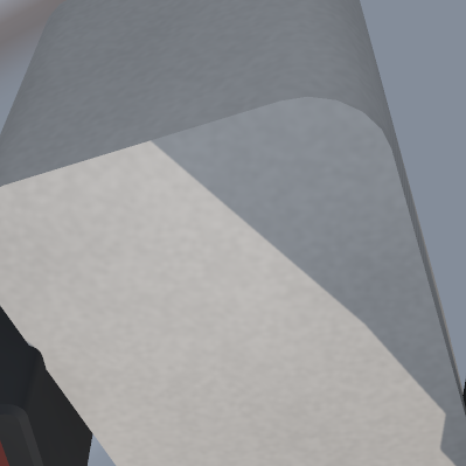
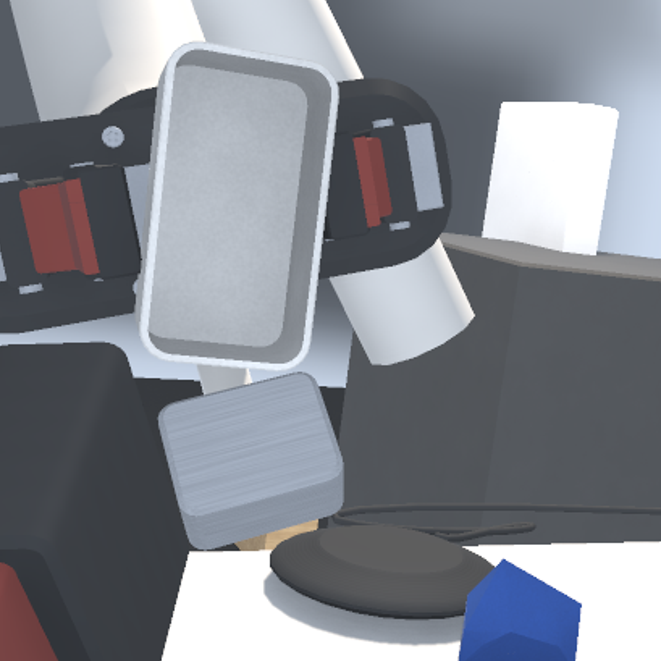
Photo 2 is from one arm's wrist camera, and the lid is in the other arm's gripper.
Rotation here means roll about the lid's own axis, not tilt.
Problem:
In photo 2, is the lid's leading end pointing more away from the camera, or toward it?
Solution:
toward
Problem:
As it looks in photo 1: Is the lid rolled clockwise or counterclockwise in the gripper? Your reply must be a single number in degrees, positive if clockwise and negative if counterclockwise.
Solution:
-16.7
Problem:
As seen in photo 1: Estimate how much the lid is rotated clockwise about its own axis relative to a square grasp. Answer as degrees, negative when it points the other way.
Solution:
-16.7
